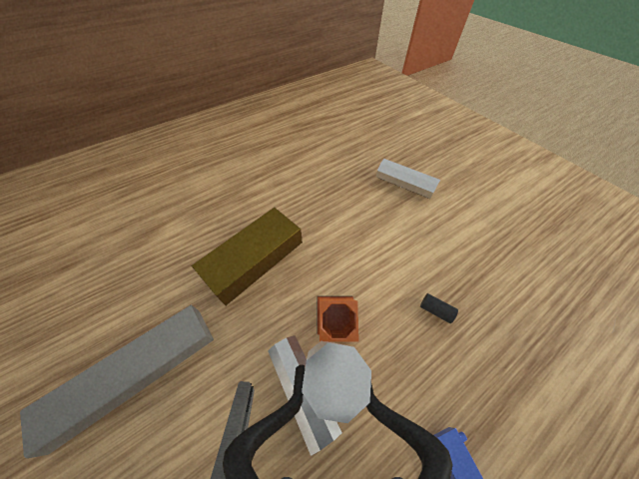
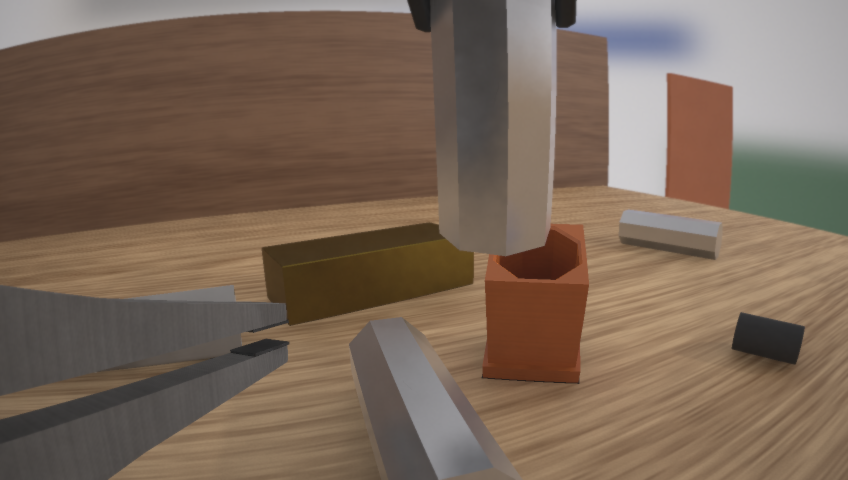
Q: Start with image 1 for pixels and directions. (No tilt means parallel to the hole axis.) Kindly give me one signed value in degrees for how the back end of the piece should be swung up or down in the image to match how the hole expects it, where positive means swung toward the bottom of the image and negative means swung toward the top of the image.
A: +11°
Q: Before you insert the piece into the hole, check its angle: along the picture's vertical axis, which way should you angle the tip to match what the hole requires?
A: Up
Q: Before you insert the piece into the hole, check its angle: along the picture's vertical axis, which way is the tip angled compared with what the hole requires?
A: Down
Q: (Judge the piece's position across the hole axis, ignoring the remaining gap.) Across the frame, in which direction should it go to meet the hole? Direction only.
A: right
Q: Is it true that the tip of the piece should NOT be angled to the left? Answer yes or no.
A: yes
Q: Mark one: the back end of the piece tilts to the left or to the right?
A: right
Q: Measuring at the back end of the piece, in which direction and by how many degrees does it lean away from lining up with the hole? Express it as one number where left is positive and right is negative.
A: -2°
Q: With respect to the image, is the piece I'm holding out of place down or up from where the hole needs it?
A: down
